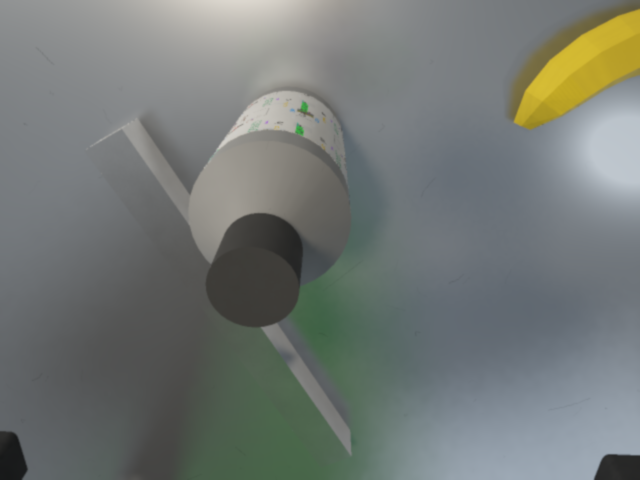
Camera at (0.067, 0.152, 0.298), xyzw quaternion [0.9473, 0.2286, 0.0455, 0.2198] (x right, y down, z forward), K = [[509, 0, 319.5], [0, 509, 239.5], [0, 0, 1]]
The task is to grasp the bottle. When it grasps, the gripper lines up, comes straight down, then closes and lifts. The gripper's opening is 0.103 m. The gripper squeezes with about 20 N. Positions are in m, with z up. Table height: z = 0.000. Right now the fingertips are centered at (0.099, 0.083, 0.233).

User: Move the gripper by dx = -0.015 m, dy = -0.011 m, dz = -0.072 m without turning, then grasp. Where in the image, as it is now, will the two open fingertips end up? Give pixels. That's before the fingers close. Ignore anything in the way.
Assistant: (92, 269) and (424, 282)

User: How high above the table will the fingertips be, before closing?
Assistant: 0.161 m

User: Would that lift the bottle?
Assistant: Yes
